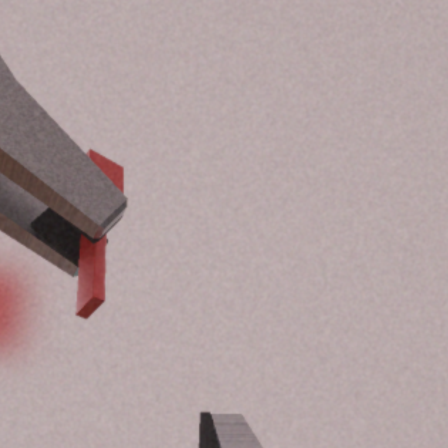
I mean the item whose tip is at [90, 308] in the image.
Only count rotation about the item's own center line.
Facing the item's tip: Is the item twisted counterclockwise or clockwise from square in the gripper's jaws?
Clockwise
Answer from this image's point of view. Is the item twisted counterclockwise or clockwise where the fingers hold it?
Clockwise
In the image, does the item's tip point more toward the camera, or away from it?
Toward
